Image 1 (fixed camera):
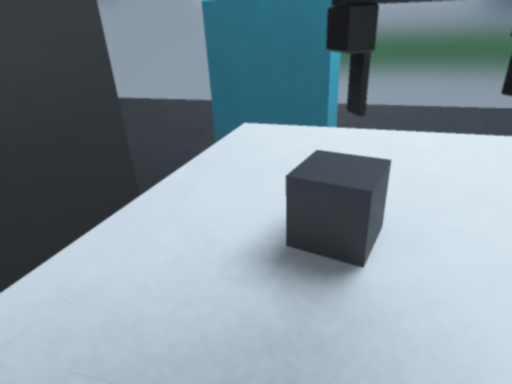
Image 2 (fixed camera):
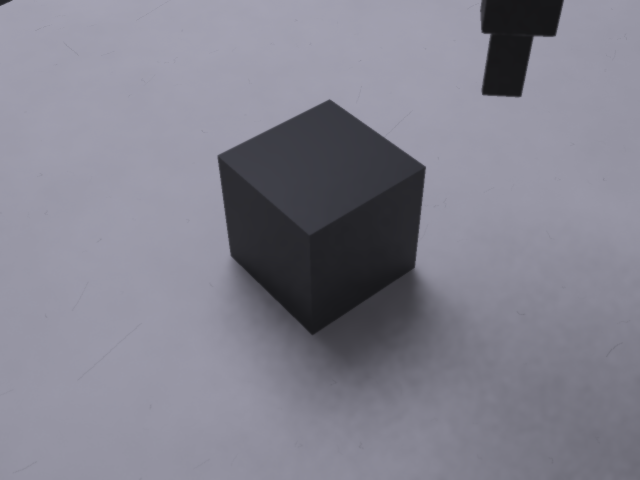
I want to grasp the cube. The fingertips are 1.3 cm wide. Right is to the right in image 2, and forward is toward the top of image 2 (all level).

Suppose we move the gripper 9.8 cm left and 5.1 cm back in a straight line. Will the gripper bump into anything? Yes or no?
No
